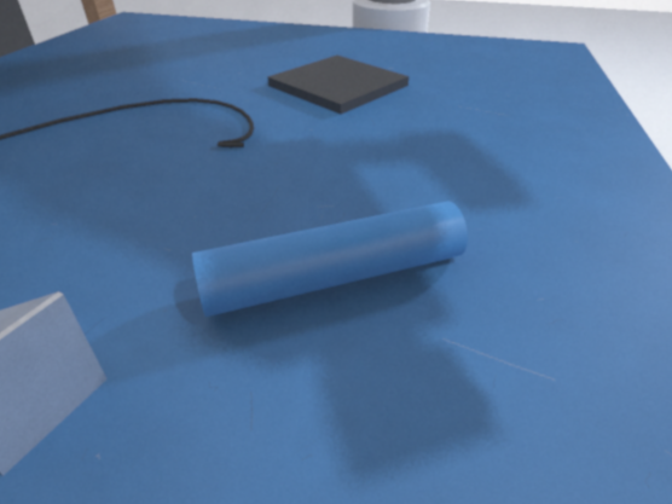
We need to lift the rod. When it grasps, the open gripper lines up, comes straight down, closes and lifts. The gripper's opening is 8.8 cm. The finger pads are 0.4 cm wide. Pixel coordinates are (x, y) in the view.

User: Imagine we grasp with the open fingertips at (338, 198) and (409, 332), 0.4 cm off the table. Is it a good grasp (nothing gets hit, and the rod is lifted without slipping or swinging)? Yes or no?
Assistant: Yes
